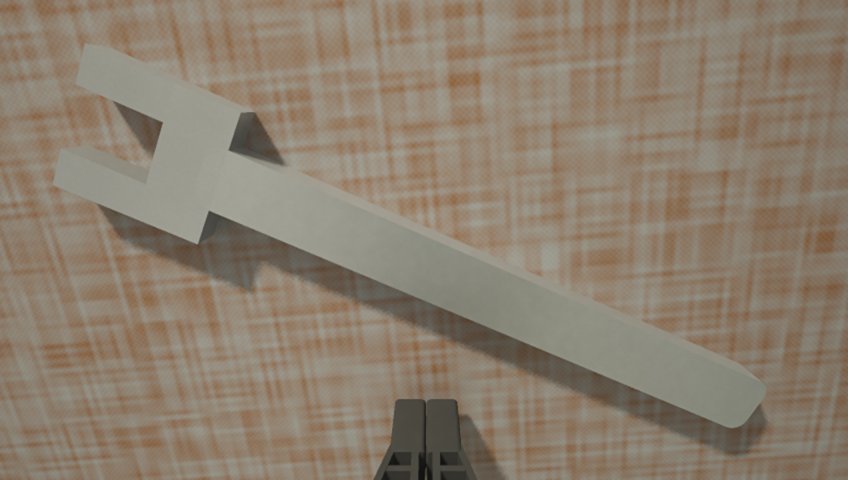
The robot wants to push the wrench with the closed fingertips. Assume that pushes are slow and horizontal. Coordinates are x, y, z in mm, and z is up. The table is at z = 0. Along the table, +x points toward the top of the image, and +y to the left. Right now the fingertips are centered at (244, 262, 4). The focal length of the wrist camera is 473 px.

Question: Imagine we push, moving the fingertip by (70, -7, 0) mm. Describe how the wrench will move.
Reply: It slides, and turns counterclockwise by about 30° (seen from above).
